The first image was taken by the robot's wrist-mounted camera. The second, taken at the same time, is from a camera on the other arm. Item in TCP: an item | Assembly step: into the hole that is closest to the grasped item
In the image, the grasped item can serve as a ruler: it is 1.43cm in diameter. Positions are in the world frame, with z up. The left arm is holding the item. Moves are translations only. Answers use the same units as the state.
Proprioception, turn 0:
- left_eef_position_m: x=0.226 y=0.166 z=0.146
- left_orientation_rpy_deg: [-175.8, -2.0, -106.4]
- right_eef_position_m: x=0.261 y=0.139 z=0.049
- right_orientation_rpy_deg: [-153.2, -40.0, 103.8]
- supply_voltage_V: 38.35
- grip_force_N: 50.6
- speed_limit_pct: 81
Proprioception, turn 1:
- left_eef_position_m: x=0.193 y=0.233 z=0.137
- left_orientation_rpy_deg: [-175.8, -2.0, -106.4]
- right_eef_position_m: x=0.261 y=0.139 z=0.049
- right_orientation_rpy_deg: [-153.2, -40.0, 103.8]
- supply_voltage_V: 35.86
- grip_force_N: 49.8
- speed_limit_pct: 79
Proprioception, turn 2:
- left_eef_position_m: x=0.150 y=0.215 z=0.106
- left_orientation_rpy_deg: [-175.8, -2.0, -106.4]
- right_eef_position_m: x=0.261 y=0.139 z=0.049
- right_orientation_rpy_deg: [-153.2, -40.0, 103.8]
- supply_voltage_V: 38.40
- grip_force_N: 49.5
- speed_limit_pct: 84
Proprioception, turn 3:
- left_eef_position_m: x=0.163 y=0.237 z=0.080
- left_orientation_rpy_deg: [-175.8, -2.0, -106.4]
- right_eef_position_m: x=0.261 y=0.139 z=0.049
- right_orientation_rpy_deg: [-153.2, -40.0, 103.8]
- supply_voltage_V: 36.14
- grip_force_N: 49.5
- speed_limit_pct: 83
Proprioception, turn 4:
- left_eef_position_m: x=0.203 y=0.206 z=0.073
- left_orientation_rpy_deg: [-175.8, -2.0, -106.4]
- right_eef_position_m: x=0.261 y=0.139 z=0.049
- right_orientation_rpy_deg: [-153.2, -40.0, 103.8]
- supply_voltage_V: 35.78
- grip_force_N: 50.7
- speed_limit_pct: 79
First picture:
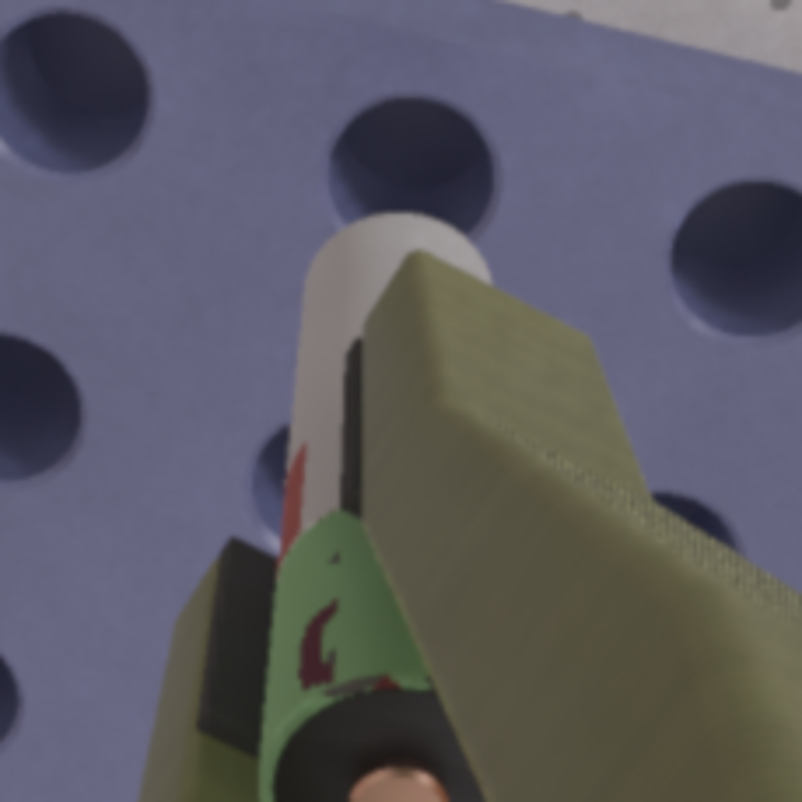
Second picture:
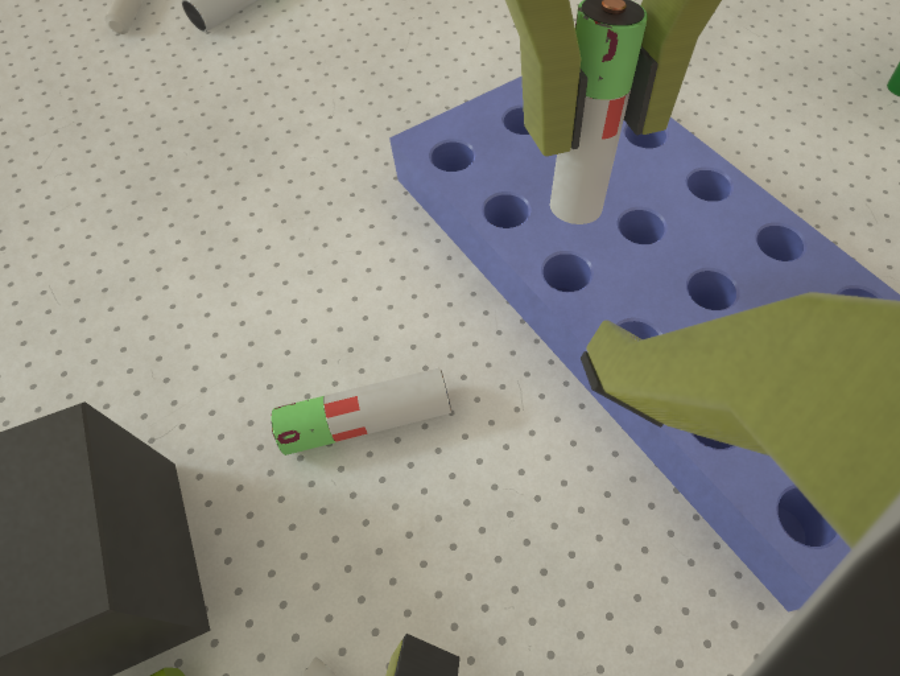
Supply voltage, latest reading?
35.78 V

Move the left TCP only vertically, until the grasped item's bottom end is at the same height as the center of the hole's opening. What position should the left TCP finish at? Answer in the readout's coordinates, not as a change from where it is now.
x=0.203 y=0.206 z=0.045
